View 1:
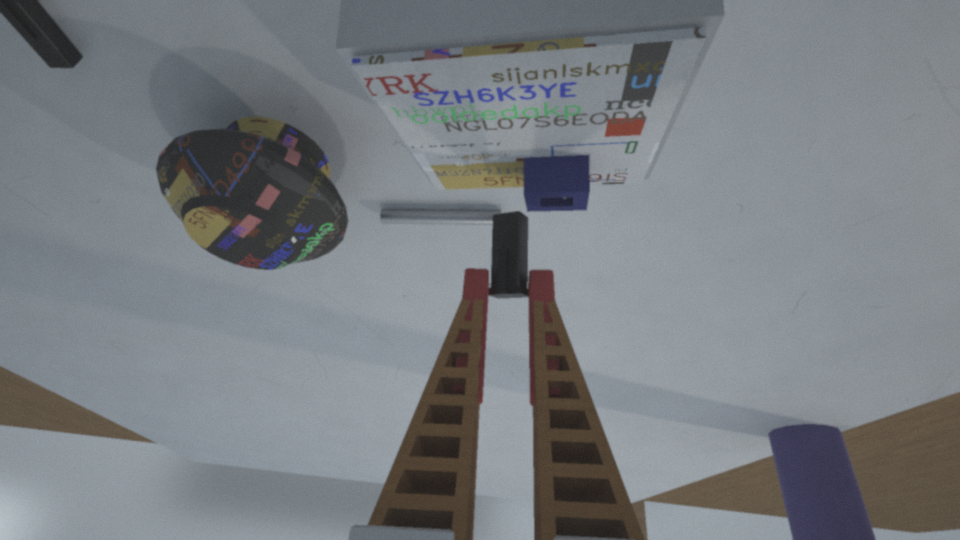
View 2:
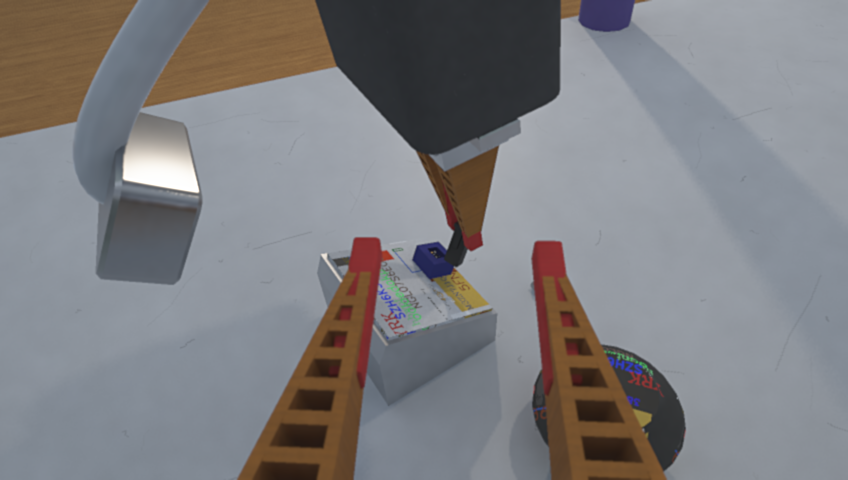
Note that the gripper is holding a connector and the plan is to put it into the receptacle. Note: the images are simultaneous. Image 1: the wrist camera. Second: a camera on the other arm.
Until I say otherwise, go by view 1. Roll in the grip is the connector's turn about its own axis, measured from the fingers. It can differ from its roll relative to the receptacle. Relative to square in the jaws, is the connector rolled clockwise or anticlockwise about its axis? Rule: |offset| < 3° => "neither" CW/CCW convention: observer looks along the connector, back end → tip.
Anticlockwise
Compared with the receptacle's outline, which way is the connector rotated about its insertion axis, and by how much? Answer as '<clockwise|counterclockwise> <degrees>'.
counterclockwise 19
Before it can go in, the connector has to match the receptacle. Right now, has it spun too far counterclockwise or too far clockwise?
counterclockwise
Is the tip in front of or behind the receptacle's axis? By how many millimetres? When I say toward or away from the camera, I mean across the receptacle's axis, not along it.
Behind, 1 mm
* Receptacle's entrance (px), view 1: [556, 202]
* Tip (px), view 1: [510, 215]
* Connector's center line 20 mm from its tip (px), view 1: [509, 286]
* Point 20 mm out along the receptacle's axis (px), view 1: [556, 273]
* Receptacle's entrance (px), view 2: [436, 252]
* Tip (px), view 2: [452, 261]
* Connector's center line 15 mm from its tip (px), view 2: [461, 238]
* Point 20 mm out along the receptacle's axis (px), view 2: [447, 221]
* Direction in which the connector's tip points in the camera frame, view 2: [-0.27, 0.80, 0.53]
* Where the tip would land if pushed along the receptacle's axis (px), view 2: [451, 266]
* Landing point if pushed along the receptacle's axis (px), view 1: [510, 204]
